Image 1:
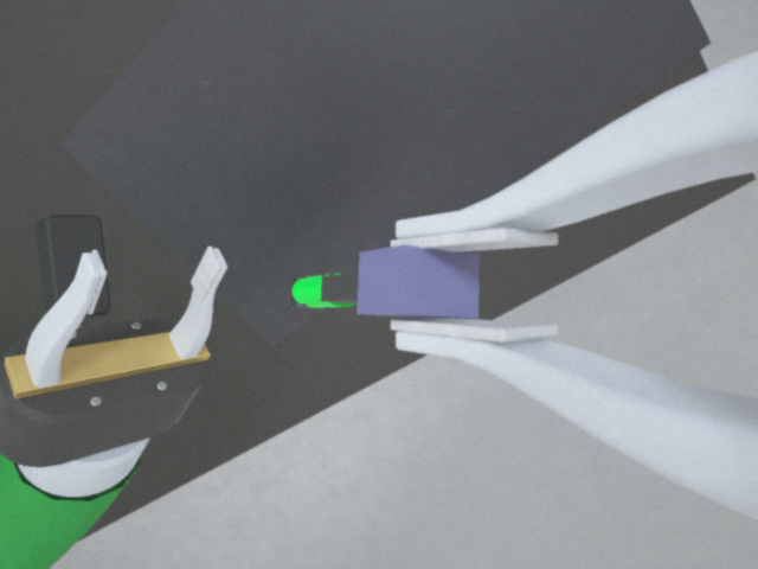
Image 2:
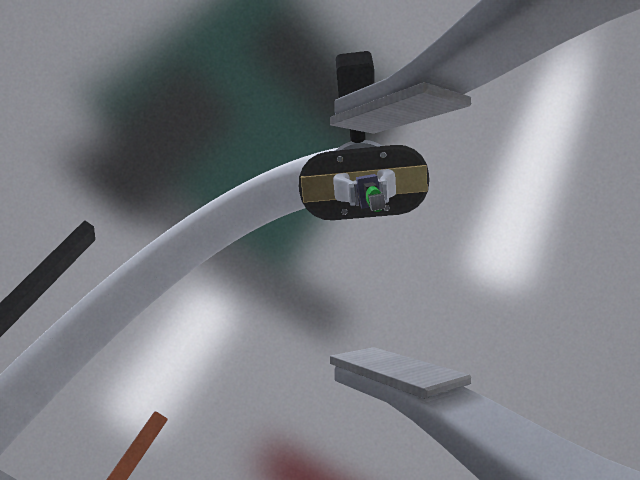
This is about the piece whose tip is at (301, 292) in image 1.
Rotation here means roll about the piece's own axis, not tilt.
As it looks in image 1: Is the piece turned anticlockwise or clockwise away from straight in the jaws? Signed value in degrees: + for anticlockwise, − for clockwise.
-4

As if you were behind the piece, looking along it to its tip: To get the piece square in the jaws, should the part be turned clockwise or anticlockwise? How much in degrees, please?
Anticlockwise, 4 deg

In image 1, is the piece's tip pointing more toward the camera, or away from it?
Away

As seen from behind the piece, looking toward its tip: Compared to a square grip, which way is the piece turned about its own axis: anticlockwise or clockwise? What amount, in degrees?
Clockwise, 4 deg
